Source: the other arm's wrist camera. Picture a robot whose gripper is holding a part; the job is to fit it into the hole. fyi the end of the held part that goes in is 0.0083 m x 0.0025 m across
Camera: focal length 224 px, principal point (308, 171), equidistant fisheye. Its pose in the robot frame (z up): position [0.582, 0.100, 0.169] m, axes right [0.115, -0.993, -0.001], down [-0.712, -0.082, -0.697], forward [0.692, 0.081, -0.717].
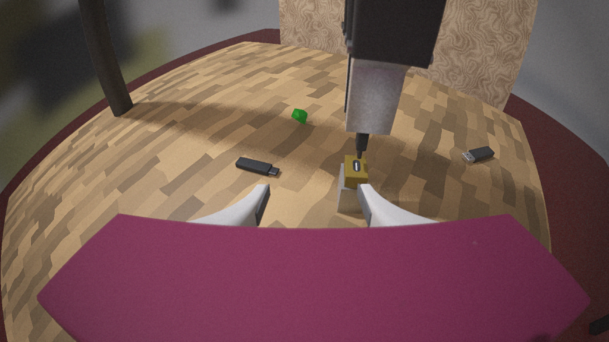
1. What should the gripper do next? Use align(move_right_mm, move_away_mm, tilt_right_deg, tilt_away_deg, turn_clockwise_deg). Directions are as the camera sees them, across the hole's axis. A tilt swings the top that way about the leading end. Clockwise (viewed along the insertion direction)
align(0.0, 0.0, 0, 0, 0)
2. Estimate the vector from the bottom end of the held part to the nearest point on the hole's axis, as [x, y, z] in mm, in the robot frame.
[0.0, 0.0, 0.0]
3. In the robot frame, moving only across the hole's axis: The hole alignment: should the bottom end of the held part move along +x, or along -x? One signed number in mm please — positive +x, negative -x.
0.0
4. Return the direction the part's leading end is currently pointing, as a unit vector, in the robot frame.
[-0.01, -0.01, -1.00]
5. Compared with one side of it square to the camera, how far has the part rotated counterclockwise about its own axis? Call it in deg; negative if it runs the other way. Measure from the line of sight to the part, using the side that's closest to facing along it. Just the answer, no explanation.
11
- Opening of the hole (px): (356, 165)
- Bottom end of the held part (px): (358, 154)
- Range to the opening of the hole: 14.2 cm
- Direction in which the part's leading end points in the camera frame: [0.01, 0.70, 0.71]
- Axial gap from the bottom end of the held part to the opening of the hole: 9.0 mm
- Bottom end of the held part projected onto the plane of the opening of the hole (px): (356, 165)
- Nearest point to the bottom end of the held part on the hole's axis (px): (358, 154)
